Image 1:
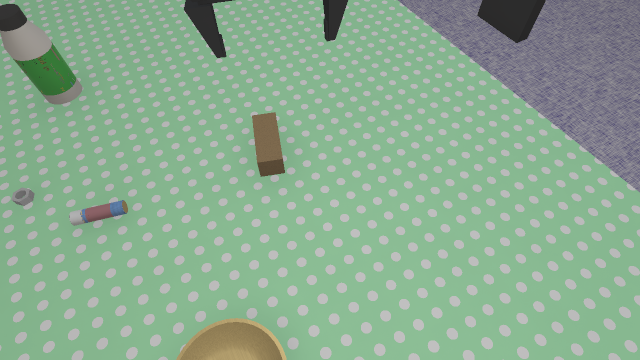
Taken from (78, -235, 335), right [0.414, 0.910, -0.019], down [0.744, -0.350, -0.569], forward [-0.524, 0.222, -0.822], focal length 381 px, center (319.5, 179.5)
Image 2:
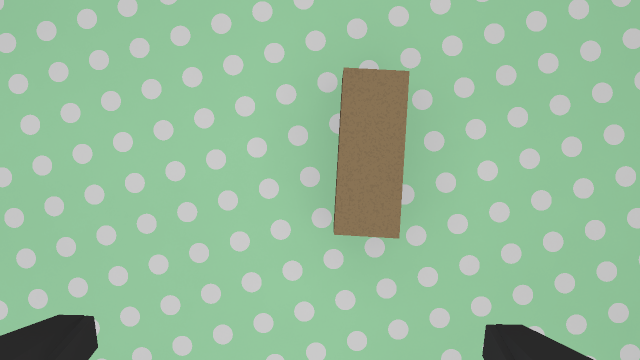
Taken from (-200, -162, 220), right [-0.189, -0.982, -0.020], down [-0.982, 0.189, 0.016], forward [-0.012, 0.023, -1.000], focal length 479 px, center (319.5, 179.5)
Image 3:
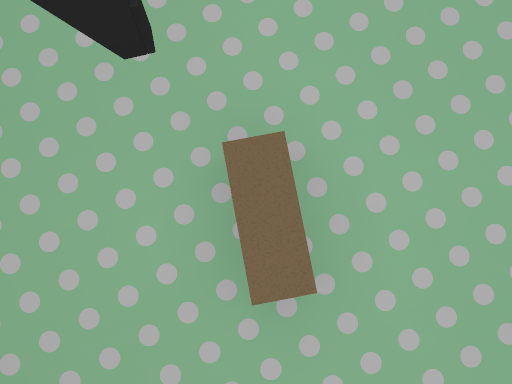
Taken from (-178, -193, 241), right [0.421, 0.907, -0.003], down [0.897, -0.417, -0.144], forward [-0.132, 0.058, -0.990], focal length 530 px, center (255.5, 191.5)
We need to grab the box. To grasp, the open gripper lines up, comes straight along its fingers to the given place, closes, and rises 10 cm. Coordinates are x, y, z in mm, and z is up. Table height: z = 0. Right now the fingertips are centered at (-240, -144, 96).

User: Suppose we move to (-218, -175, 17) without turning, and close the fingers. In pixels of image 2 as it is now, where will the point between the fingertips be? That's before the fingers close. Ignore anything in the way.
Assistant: (367, 209)

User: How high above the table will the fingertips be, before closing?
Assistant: 17 mm

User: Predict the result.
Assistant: It's held firmly, and lifts cleanly.

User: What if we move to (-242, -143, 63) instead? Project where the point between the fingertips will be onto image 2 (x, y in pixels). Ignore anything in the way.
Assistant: (297, 308)

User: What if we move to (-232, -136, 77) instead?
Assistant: (265, 293)
